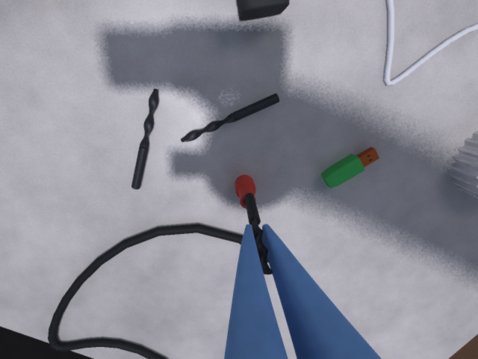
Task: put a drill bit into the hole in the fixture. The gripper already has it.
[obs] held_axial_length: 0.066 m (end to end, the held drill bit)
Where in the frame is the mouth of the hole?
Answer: (248, 201)

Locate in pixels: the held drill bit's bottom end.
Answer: (249, 196)

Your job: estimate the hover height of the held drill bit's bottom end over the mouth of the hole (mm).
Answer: 1.0

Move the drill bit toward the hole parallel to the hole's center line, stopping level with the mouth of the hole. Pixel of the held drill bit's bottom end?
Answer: (249, 196)

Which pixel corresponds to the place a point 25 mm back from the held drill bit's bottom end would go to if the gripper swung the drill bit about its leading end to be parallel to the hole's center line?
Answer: (253, 217)

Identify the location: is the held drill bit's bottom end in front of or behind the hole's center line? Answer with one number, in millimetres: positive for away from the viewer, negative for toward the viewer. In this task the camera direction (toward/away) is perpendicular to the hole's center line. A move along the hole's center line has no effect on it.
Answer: -3.4
